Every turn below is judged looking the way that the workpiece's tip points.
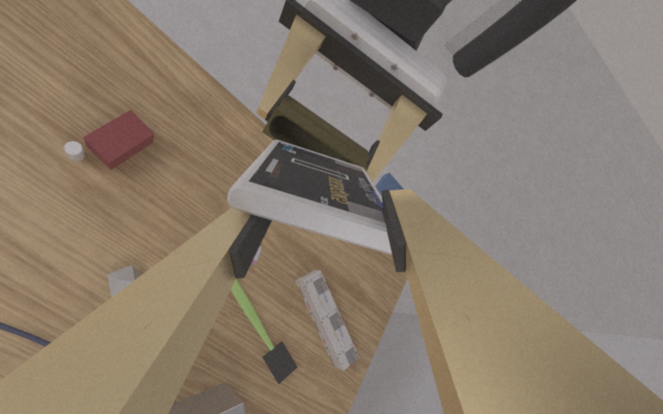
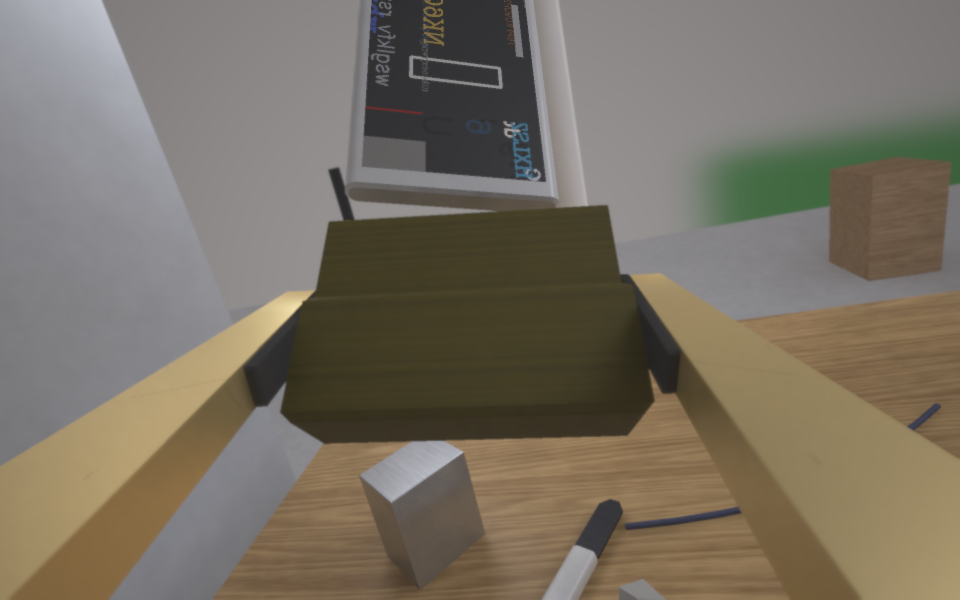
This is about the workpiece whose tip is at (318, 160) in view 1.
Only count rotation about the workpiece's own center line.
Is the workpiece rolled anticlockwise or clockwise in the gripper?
Clockwise
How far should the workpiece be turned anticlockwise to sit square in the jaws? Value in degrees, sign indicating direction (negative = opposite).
23
